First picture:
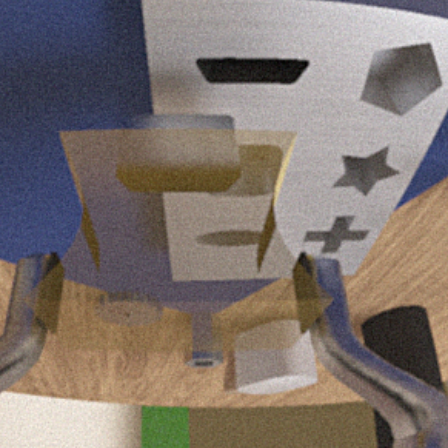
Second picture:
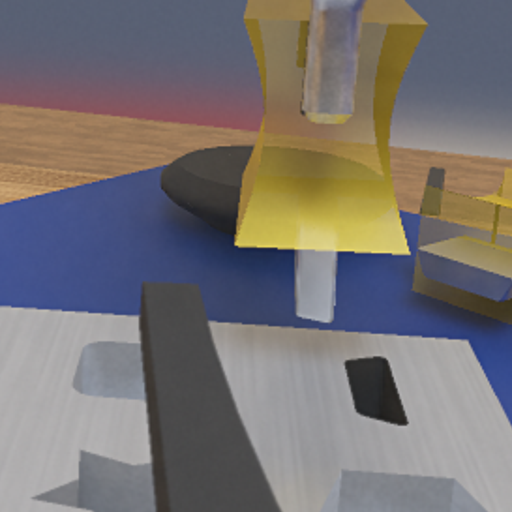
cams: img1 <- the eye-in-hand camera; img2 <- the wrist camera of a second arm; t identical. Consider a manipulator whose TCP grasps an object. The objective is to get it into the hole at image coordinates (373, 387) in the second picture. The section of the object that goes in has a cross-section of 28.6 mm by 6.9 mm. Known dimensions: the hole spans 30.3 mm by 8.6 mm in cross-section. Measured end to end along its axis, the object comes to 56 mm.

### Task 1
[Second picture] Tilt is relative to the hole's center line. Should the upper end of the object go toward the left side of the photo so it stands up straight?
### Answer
No
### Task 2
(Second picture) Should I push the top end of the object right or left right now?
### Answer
Right
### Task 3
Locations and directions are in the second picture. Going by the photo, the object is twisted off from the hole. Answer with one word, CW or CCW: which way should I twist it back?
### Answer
CCW
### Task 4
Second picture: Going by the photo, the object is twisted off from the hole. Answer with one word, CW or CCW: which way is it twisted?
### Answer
CW
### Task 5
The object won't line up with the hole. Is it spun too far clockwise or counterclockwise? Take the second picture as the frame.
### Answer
It's spun 2.4° too far clockwise.
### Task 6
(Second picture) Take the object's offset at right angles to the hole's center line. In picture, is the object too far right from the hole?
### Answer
No
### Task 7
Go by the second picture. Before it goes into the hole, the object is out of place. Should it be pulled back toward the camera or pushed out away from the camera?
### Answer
Pulled back
